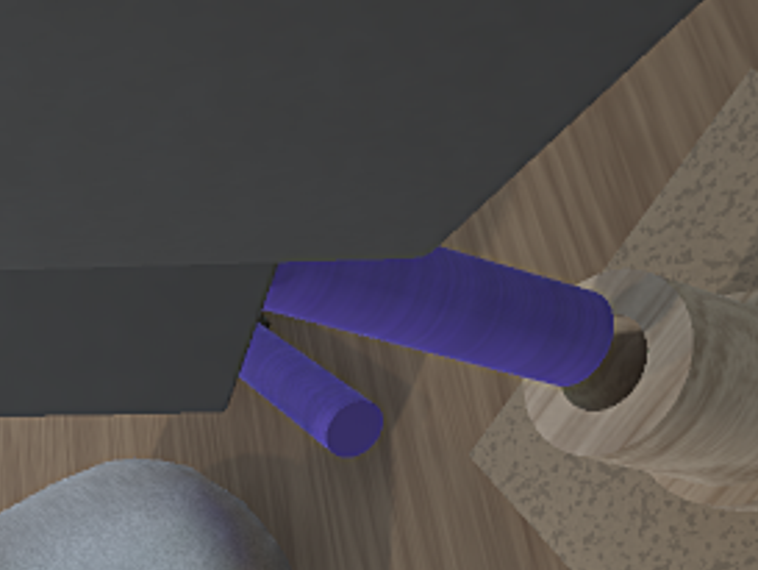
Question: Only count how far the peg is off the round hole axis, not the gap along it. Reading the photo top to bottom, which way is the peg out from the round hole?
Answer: Toward the top

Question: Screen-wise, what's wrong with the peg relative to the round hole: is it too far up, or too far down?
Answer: It's too far up on the screen.

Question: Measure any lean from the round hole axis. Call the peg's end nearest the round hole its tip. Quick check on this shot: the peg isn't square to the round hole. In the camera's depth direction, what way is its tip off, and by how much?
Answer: Toward the camera, 4.6°

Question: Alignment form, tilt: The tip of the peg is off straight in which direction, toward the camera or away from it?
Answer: The tip is off straight by 4.6° toward the camera.

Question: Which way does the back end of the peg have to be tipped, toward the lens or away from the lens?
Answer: Toward the lens
